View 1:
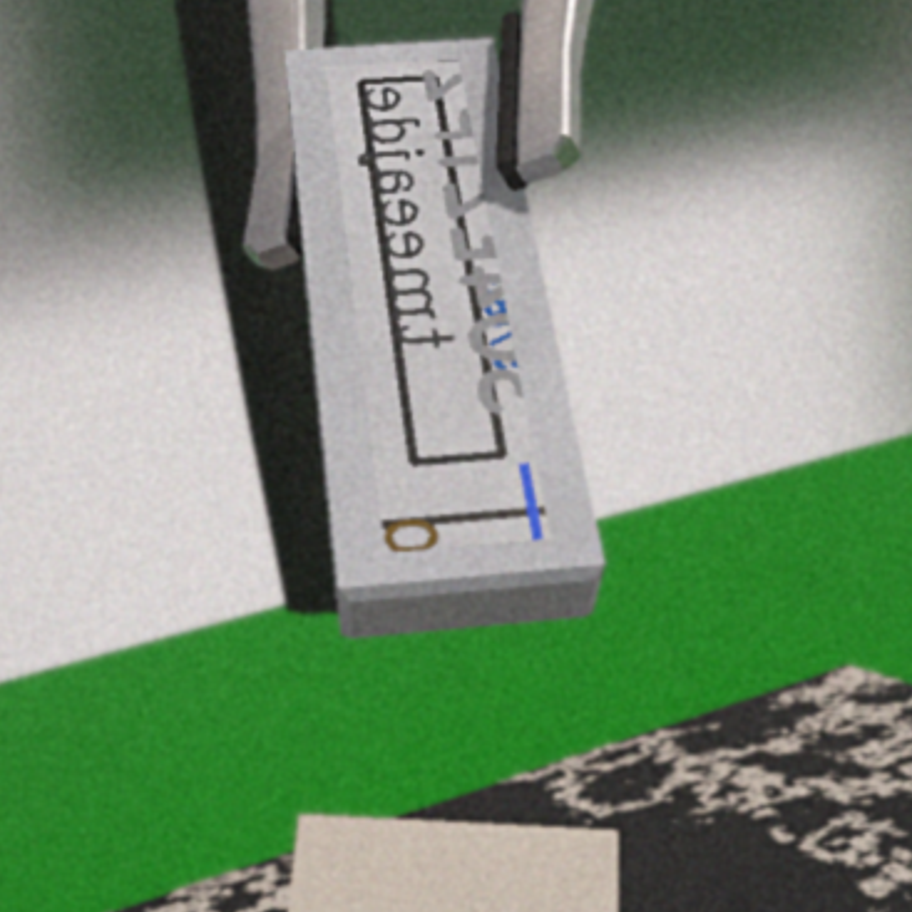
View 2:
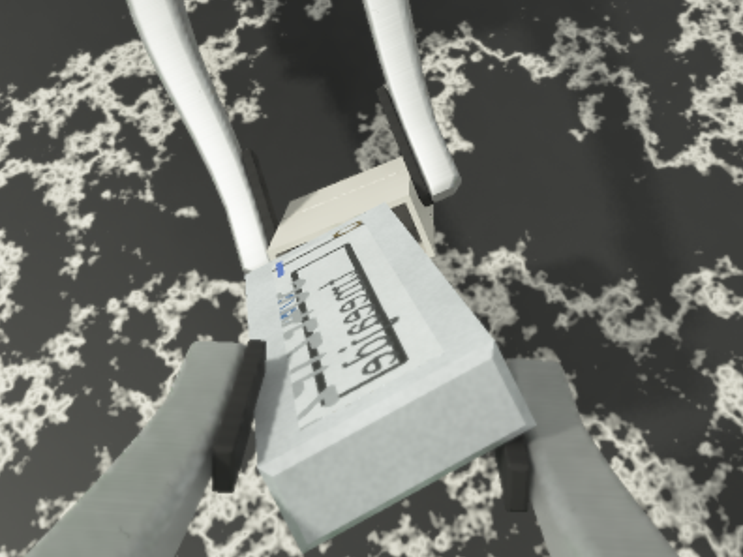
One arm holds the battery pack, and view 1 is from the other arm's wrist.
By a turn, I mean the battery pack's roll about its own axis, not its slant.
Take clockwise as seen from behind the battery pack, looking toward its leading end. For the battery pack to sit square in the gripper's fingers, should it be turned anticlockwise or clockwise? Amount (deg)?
Clockwise, 29°
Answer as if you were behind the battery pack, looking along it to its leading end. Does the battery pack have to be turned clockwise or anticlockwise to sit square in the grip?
Clockwise
